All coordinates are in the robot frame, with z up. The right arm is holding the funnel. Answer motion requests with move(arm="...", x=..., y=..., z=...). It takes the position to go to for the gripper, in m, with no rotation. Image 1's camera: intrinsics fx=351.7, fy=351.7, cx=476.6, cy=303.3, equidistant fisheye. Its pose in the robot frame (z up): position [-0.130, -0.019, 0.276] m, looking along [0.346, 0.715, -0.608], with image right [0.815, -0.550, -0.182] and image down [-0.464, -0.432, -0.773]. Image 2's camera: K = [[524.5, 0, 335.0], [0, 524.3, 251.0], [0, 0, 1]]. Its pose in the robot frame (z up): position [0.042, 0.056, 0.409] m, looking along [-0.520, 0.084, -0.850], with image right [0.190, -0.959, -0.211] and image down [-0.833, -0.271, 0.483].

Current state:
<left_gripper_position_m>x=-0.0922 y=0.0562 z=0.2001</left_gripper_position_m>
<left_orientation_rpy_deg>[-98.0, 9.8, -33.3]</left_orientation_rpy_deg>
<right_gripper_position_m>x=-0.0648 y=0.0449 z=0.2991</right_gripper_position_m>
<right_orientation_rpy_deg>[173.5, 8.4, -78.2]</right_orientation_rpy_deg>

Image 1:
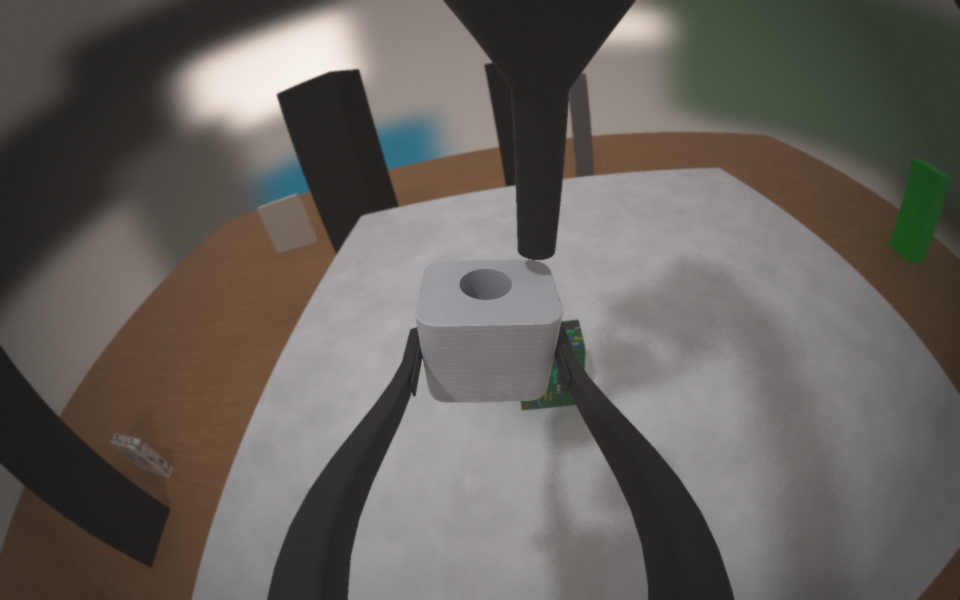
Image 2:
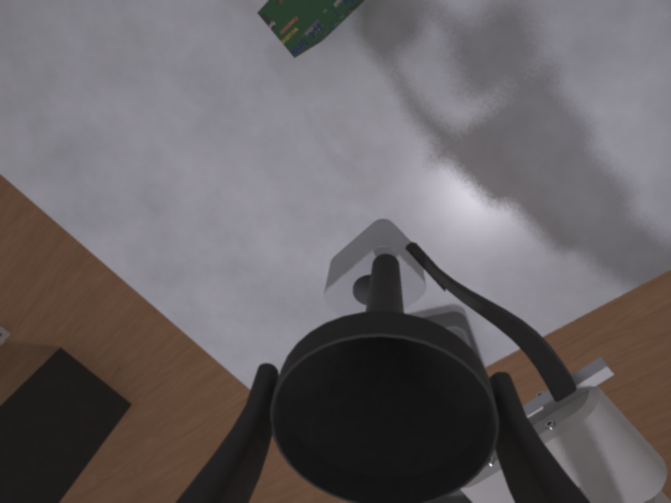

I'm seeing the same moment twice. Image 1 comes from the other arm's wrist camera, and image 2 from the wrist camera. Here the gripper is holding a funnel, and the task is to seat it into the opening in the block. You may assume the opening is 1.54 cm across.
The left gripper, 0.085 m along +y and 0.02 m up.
move(arm="left", x=-0.0922, y=0.1412, z=0.2201)
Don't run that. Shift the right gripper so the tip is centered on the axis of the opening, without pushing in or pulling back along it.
move(arm="right", x=-0.0811, y=0.0477, z=0.3016)
